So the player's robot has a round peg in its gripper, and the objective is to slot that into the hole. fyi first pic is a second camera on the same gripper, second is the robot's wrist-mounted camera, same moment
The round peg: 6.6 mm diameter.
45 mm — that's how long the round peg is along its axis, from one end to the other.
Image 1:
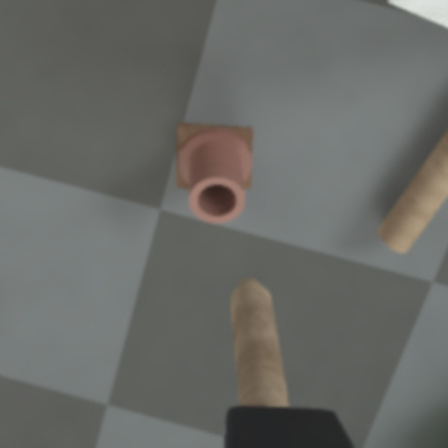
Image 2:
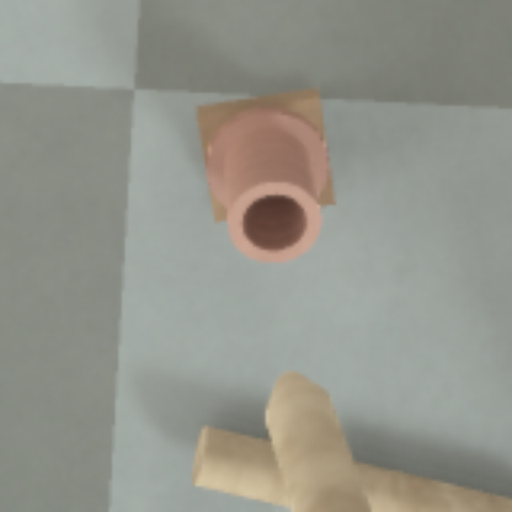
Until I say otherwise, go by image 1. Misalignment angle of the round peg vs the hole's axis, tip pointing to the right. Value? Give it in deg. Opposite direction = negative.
-1
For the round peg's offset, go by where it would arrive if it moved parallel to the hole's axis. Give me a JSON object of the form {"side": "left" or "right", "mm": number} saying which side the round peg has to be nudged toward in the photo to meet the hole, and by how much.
{"side": "left", "mm": 4.4}
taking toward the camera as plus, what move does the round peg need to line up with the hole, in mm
+1.0 mm
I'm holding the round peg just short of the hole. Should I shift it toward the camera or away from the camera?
I should shift it toward the camera.
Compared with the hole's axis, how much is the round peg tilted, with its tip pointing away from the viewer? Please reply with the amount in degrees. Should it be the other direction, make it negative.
8
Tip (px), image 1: (248,286)
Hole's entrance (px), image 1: (217,200)
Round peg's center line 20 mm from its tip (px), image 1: (260,376)
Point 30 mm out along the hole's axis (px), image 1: (223,332)
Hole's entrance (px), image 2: (274,222)
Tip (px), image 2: (289,383)
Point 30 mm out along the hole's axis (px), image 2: (299,420)
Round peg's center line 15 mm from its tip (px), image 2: (327,499)
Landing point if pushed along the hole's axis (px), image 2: (274,258)
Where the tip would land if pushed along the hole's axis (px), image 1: (241,203)
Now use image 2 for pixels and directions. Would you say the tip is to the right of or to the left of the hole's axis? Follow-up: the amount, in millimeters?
Left, 0.5 mm
